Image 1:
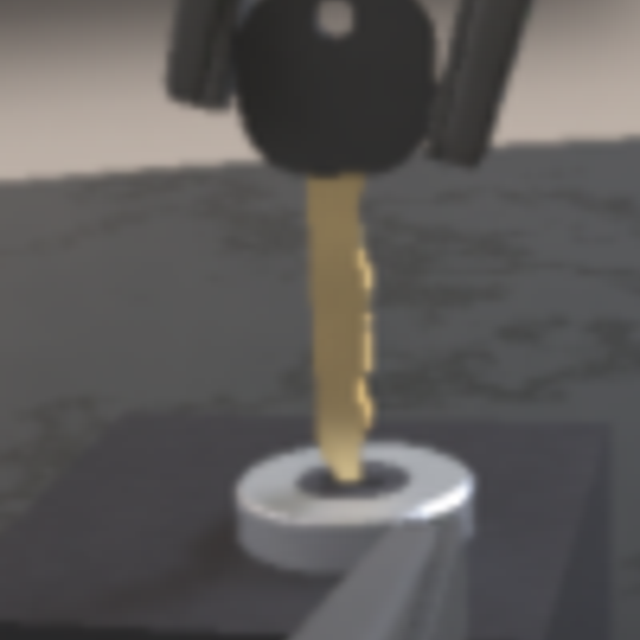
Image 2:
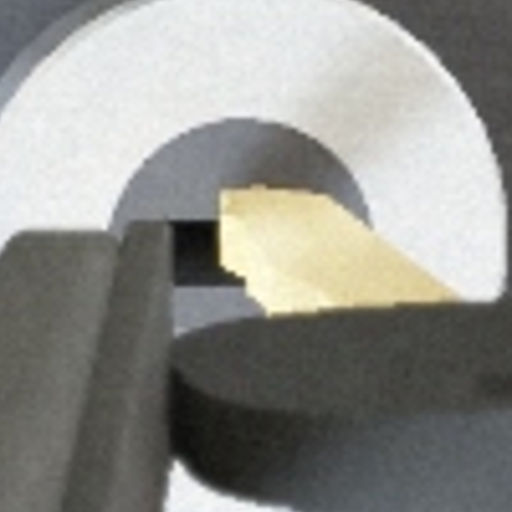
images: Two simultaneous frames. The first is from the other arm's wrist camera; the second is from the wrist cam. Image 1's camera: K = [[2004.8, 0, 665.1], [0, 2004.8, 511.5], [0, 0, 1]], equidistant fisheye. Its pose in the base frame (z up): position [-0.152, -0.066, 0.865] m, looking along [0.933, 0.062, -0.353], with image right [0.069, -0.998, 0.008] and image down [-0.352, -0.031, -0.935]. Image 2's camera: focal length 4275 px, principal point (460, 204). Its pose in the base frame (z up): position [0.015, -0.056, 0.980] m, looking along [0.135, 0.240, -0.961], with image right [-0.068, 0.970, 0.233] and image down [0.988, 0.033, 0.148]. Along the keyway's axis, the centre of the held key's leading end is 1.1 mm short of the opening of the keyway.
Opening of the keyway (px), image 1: (353, 480)
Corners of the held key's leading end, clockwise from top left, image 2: (219, 189), (261, 187), (263, 239), (220, 241)
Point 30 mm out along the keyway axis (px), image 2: (384, 378)
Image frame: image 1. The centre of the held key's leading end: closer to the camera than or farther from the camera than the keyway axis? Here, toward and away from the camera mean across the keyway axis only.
Closer
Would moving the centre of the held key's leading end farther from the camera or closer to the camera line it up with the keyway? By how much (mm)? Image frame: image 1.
Farther, 2.0 mm
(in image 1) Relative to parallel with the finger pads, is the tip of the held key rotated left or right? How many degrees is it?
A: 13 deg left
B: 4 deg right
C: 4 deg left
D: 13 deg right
D
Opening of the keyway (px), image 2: (240, 254)
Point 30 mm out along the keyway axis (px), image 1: (342, 203)
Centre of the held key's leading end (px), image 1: (351, 476)
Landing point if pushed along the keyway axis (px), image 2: (236, 211)
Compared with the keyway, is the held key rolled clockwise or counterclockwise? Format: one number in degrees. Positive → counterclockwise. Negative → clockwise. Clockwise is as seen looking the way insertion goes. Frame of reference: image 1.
5
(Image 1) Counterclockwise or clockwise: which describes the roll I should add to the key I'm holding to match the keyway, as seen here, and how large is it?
Clockwise, 5°.
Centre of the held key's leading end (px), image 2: (241, 214)
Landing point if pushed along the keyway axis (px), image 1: (352, 486)
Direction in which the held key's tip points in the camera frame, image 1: [-0.01, 0.94, 0.35]
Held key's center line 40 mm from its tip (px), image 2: (445, 386)
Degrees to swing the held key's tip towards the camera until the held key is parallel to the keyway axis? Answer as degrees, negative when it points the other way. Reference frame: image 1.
0
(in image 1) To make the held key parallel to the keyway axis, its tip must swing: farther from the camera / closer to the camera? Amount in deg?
0 deg
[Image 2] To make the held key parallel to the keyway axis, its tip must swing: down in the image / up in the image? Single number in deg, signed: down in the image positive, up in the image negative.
0
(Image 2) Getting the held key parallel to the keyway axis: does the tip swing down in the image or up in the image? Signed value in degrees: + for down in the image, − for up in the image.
0
